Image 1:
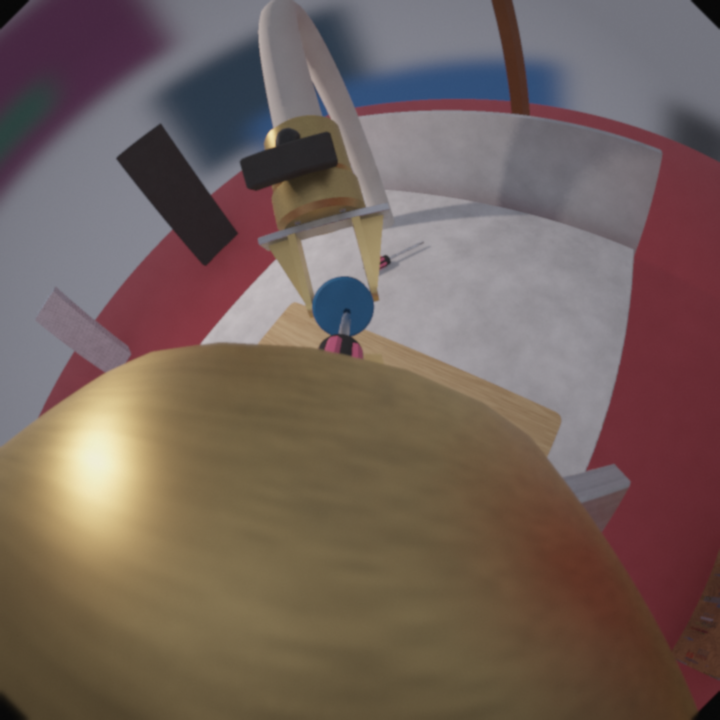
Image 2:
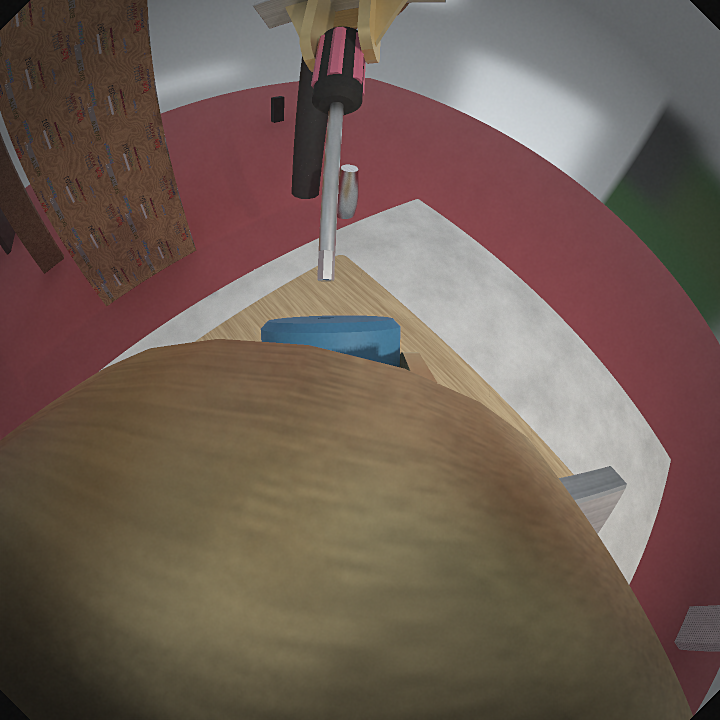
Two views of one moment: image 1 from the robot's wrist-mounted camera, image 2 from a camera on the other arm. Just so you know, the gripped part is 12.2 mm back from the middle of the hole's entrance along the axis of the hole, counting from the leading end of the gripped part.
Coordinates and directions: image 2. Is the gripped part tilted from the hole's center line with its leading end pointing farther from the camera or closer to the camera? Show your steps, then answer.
If it were straight, the gripped part would be seen about 94° from end-on
It's seen about 98° from end-on
Its rear end leans 98 - 94 = 4° farther from the camera, so its leading end points closer to the camera
Final answer: Closer
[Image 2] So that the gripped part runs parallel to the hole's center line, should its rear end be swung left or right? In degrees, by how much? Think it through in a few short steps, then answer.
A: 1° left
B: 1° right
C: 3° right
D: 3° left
Leading end at (325, 281)
50 mm back along its center line: (332, 150)
If it were straight, that would be at (327, 146)
The difference has a component of 6.1 px right
At about 2.8 px/mm, that's 6.1 / 2.8 = 2.2 mm
Its rear end leans asin(2.2 / 50) = 3° that way, so its leading end points left
Final answer: D
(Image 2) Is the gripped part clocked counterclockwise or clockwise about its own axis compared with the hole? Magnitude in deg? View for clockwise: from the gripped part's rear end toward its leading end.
Unclear from this view: probably between 33° clockwise and 5° clockwise. I'd look again from closer, or from another side.
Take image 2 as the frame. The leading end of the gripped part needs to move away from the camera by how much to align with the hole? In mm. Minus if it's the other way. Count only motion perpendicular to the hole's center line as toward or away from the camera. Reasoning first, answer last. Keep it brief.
Leading end at (325, 281), hole at (326, 317)
Gap along the axis ≈ 12.2 mm
Pushed straight in, it lands at (326, 317)
Its miss has a component of 0.2 px farther from the camera
Scale that way ≈ 0.17 px/mm
Offset = 0.2 / 0.17 = 1.2 mm
Final answer: -1.2
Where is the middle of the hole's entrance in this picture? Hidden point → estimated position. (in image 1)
(346, 312)
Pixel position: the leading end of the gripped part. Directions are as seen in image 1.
(346, 316)
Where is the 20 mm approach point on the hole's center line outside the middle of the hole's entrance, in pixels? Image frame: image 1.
(346, 316)
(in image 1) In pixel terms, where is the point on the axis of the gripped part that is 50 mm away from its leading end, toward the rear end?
(343, 338)
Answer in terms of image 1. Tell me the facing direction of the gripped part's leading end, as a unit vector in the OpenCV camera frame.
[0.00, -0.36, 0.93]
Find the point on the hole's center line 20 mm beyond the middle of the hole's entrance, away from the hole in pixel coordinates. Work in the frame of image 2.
(325, 257)
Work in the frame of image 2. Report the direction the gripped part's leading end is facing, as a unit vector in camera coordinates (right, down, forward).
[-0.03, 0.99, 0.12]
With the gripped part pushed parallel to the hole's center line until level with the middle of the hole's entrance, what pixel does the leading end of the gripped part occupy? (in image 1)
(347, 313)
